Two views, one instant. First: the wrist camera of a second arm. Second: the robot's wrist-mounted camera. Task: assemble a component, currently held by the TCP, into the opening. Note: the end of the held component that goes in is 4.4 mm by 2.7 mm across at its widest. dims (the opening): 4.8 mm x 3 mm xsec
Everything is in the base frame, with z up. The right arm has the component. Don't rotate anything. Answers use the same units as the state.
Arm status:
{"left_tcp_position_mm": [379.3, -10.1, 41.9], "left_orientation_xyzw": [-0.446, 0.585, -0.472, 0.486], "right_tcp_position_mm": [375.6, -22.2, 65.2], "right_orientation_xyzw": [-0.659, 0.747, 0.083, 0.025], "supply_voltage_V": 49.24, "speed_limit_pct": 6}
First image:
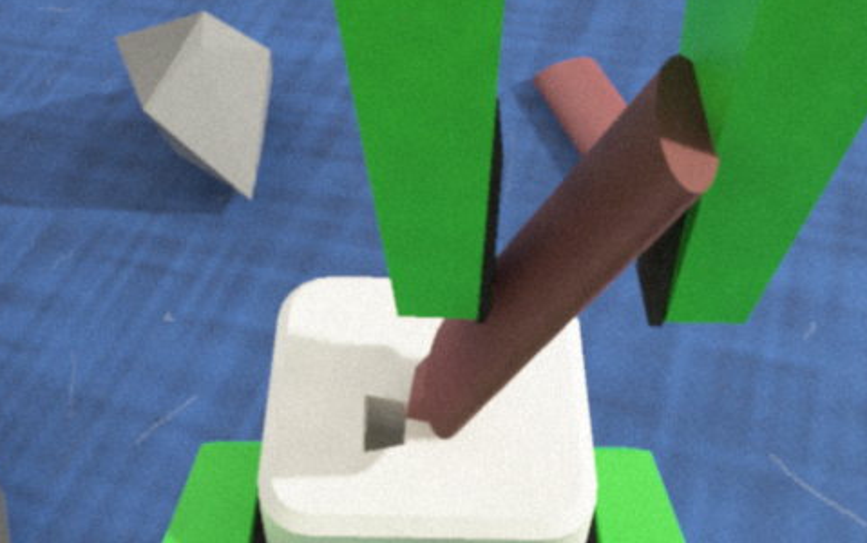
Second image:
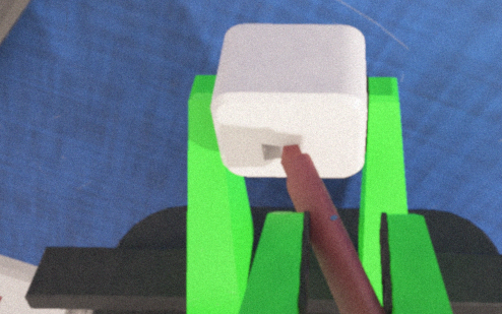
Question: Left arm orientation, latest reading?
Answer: [-0.446, 0.585, -0.472, 0.486]

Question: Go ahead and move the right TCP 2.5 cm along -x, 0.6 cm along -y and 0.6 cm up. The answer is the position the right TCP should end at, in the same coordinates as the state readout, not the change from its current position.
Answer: [350.6, -28.2, 71.2]
